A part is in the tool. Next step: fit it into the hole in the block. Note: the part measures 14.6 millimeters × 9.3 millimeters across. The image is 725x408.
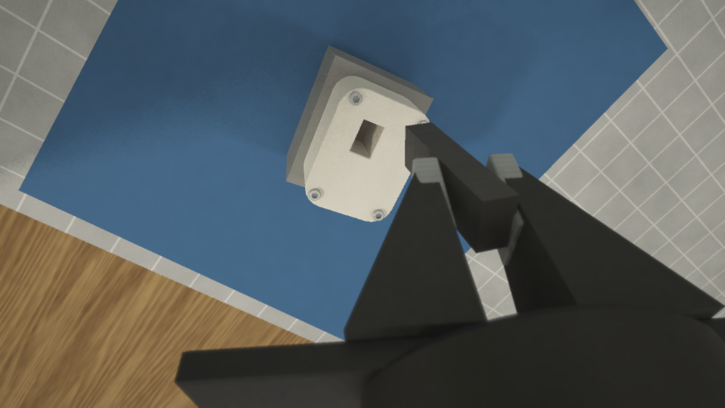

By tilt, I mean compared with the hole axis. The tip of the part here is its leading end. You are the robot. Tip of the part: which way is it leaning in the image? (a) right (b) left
b
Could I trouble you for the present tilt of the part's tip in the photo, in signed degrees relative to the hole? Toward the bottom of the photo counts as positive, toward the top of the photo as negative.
-2.6°
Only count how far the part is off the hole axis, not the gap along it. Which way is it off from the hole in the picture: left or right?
Right
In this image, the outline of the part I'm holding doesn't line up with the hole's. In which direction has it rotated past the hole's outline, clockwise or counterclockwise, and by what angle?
Counterclockwise, 27.5°.
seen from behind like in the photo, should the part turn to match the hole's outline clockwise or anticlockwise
clockwise
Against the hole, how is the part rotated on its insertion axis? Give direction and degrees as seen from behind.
Anticlockwise 27.5°
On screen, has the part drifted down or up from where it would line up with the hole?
Up
